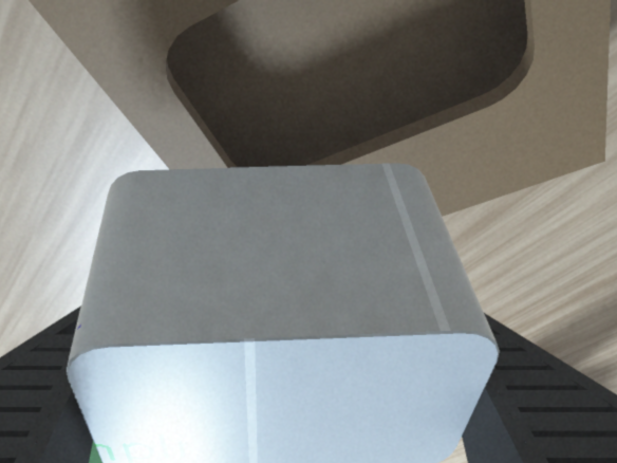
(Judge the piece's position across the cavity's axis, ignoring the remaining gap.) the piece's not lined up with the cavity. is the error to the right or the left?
to the left
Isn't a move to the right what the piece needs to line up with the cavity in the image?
Yes
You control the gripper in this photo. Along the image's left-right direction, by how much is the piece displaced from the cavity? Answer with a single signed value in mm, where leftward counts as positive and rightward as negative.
+17.4 mm
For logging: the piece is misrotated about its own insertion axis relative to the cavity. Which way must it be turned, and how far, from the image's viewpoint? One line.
counterclockwise 26 degrees
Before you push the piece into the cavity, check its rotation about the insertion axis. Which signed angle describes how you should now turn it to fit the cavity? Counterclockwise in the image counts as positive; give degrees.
+26°
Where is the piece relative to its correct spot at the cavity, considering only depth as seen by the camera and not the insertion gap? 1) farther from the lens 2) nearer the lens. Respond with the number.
1
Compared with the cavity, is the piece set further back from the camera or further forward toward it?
Further back
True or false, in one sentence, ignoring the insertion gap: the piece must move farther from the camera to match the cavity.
False, it must not move farther from the camera.
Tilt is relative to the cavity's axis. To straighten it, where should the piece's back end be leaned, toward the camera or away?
It should be leaned away from the camera.
